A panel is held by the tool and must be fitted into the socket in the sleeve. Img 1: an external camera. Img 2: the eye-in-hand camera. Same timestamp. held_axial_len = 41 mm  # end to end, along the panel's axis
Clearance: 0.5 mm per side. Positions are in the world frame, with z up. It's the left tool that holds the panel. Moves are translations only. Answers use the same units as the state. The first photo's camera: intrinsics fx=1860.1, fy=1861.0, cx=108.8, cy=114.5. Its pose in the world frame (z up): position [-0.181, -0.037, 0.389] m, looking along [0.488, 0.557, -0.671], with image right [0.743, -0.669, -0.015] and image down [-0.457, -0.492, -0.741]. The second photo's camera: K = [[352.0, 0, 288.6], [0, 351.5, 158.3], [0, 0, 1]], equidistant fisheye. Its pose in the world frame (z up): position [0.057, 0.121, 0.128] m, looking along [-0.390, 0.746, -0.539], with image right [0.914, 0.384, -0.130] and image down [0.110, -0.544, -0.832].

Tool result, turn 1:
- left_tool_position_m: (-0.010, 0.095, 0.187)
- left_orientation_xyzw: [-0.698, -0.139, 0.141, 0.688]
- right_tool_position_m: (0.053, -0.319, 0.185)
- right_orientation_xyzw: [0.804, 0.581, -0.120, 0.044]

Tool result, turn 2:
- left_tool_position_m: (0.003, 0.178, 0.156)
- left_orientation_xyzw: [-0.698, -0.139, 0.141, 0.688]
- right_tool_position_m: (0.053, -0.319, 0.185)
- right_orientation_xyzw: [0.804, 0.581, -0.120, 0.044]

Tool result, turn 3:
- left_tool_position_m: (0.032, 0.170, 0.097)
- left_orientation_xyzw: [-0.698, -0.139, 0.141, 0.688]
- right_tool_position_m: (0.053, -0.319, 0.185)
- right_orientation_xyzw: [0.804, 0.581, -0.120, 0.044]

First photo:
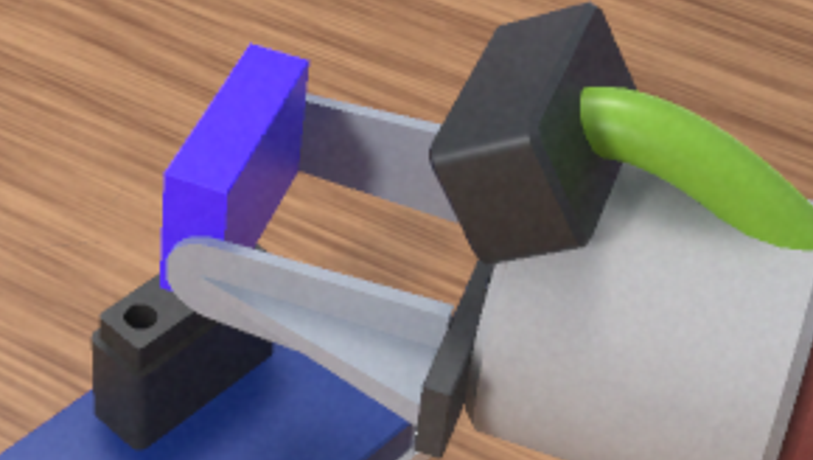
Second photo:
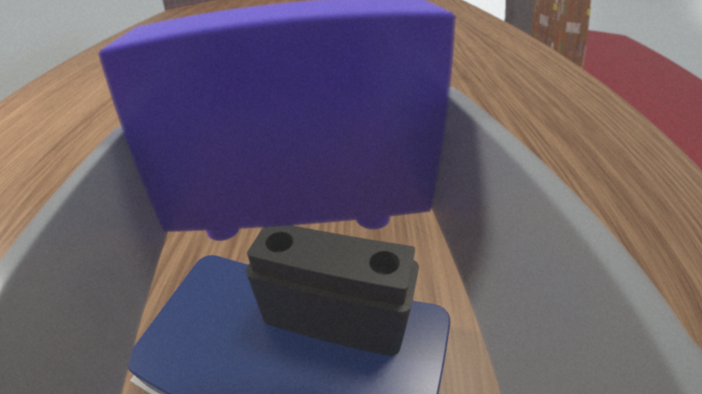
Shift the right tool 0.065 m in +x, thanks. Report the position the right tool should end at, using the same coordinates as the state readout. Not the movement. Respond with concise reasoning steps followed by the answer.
Now at (0.053, -0.319, 0.185)
Move by (0.065, 0.000, 0.000)
x: 0.053 + 0.065 = 0.118
y: -0.319 + 0.000 = -0.319
z: 0.185 + 0.000 = 0.185
Final answer: (0.118, -0.319, 0.185)
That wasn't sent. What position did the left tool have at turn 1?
(-0.010, 0.095, 0.187)
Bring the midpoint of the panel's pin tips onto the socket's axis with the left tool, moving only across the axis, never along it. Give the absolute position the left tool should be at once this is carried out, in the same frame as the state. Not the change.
(0.033, 0.184, 0.097)
